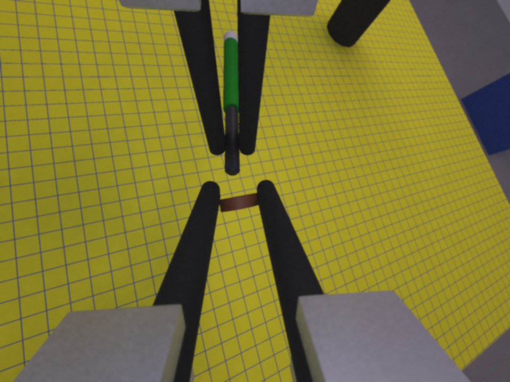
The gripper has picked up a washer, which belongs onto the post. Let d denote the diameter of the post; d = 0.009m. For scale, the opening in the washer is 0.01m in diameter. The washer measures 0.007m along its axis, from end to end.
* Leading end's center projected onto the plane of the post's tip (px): [237, 173]

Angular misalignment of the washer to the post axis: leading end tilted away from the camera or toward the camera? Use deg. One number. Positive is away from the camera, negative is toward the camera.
-23

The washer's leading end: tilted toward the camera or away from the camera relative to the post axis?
Toward
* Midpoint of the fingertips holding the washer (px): [238, 191]
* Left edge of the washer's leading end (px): [218, 199]
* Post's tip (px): [232, 173]
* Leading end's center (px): [237, 196]
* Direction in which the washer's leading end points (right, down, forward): [-0.18, -0.98, 0.01]

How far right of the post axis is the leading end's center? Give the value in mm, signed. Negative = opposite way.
3

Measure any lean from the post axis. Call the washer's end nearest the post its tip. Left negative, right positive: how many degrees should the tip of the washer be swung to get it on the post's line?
9°

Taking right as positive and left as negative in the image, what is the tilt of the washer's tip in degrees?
-9°

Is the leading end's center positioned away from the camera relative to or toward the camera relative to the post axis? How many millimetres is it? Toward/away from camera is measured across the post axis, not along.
0 mm
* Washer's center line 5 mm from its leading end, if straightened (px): [237, 204]
